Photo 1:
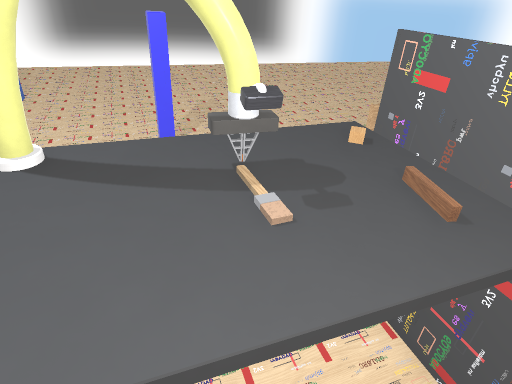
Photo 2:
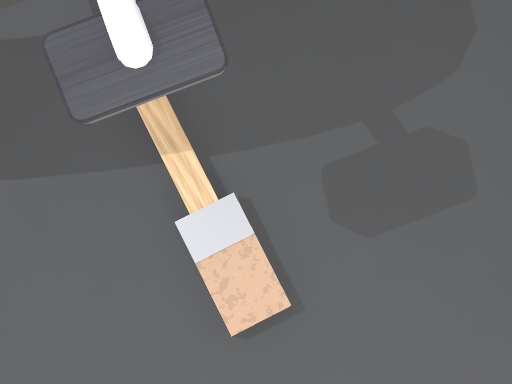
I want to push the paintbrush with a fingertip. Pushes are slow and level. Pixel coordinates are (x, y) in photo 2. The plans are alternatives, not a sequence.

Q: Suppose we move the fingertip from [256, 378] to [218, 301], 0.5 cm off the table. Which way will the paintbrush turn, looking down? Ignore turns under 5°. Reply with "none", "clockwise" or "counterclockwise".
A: none

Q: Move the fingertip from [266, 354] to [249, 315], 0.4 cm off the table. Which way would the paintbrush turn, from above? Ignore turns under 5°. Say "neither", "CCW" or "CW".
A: neither

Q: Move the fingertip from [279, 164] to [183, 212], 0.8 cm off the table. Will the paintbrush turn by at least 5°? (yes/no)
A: yes

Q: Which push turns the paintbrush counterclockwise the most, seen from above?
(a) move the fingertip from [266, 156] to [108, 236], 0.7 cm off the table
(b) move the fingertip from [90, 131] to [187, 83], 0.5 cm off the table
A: (a)

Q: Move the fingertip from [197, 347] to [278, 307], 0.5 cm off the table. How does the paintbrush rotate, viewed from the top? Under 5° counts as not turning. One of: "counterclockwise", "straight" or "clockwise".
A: counterclockwise

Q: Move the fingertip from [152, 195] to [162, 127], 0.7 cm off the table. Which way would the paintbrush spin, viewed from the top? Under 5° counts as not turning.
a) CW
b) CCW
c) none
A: a

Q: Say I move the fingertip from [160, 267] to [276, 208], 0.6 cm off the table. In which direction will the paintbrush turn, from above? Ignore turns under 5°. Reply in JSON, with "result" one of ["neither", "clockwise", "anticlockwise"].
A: {"result": "anticlockwise"}

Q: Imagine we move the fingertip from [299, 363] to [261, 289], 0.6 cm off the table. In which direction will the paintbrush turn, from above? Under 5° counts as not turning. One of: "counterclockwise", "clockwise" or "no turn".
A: no turn
